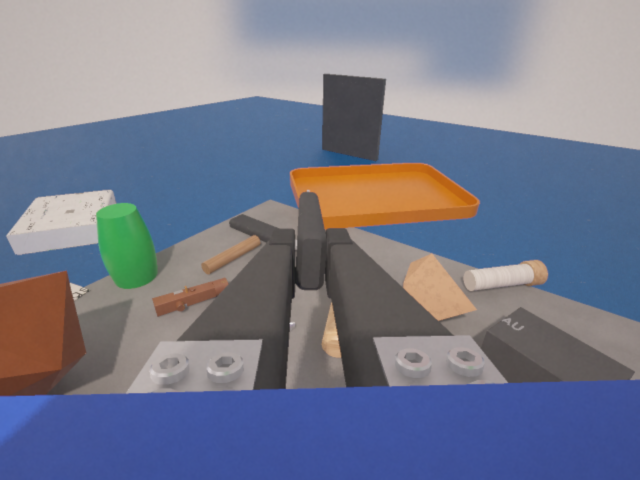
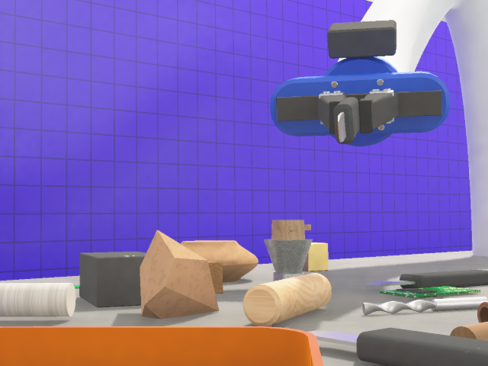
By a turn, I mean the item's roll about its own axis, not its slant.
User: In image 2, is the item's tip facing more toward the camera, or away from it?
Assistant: toward
